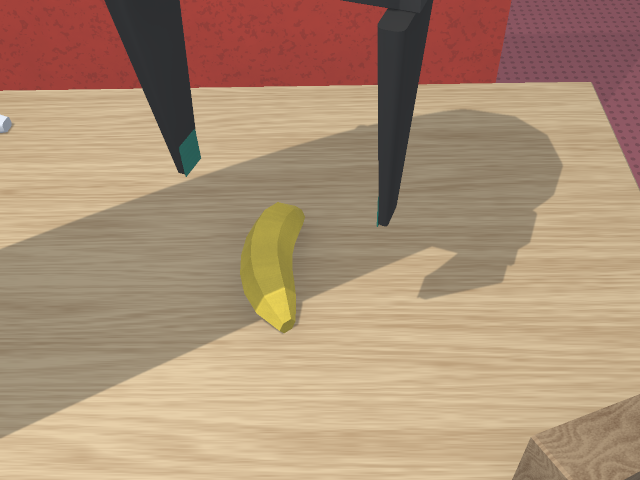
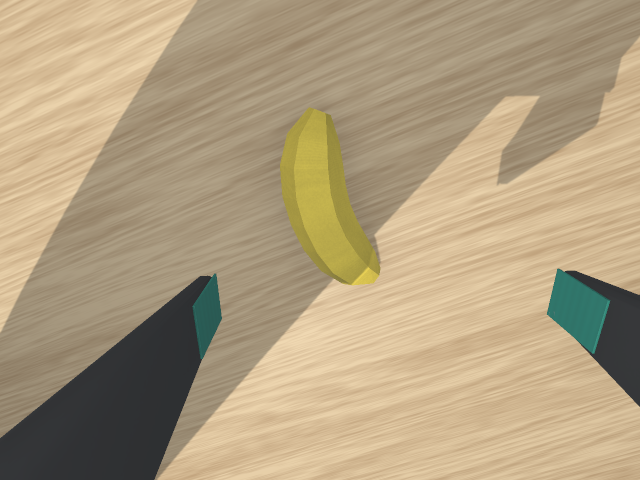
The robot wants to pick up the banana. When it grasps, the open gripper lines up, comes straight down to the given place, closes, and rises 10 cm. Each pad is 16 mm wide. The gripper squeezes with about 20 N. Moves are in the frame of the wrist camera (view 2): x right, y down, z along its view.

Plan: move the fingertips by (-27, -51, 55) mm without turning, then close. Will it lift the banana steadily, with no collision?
Yes.

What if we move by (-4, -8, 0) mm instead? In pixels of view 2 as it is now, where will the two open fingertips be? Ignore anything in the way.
(206, 269) and (539, 264)

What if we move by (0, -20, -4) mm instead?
(214, 231) and (561, 226)

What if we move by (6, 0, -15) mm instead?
(227, 307) and (613, 301)

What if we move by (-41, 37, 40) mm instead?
(151, 368) and (392, 365)
